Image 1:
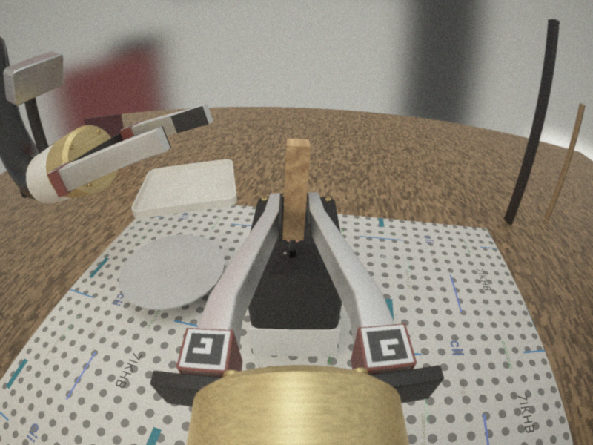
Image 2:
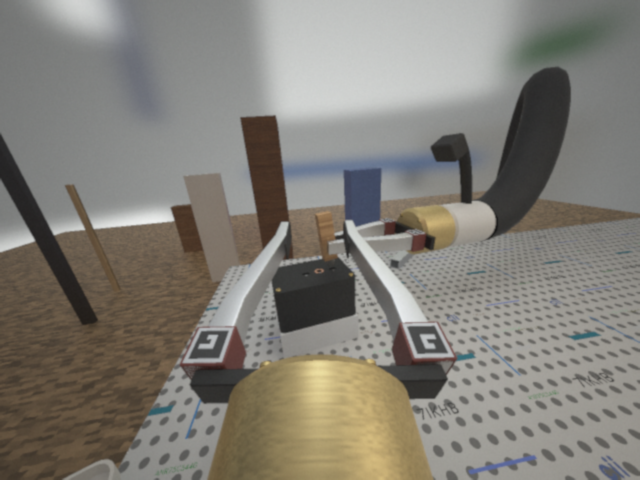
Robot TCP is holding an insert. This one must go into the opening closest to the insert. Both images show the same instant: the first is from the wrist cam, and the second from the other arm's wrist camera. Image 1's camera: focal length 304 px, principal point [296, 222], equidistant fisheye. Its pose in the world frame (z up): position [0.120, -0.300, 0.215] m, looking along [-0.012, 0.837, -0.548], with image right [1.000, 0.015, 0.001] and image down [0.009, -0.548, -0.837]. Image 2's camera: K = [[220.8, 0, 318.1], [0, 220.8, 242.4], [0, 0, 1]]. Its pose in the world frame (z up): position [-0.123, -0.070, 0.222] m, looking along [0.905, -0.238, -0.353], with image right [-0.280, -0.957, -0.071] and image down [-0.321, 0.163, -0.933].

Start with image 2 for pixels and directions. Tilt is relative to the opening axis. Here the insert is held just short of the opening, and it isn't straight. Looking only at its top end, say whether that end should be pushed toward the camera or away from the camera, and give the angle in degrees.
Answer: Toward the camera, 2°

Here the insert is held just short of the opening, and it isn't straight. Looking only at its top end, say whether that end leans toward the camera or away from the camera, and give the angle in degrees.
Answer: Away from the camera, 2°

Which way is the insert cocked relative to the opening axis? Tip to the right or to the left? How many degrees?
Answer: 5° right

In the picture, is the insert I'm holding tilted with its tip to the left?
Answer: No

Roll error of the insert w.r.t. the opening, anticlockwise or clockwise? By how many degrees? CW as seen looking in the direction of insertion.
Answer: 1° anticlockwise

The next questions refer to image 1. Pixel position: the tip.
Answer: [291, 249]

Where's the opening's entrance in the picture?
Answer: [292, 253]

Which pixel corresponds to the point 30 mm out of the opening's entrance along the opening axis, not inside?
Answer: [292, 213]

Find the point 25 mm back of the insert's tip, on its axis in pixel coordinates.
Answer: [293, 215]

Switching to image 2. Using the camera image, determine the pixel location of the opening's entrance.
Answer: [332, 268]

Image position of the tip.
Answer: [331, 267]

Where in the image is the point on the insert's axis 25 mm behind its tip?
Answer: [328, 248]

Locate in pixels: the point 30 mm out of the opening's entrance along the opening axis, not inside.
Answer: [331, 246]

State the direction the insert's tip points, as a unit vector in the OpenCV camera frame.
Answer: [0.16, 0.93, 0.32]

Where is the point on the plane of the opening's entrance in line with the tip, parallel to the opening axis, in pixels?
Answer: [331, 268]

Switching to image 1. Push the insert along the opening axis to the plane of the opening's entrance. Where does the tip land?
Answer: [292, 252]
